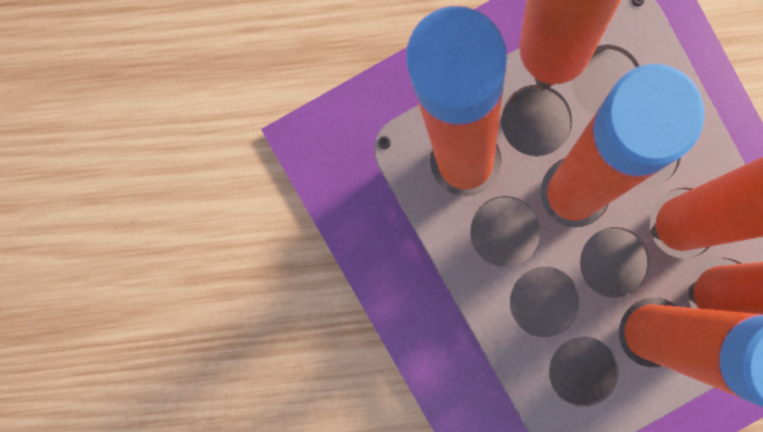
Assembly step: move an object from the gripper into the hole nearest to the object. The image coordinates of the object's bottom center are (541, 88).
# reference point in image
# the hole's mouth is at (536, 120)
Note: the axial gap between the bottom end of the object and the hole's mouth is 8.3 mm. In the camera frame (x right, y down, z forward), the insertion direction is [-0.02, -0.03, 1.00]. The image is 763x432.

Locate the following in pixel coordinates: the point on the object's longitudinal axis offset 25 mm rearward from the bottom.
(550, 62)
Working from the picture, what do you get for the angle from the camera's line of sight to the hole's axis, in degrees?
16.1
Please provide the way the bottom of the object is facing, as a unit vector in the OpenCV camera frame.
[-0.01, -0.08, 1.00]
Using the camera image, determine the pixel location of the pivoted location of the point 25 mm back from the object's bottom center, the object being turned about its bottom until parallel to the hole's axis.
(551, 58)
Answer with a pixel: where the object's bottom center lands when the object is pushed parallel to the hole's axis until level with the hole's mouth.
(539, 96)
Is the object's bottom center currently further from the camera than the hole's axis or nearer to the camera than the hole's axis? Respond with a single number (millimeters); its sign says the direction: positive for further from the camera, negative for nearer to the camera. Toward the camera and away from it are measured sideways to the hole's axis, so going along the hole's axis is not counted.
+7.6
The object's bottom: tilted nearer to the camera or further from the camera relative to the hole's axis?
Further
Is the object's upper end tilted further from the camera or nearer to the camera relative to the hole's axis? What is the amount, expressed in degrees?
2.9° nearer
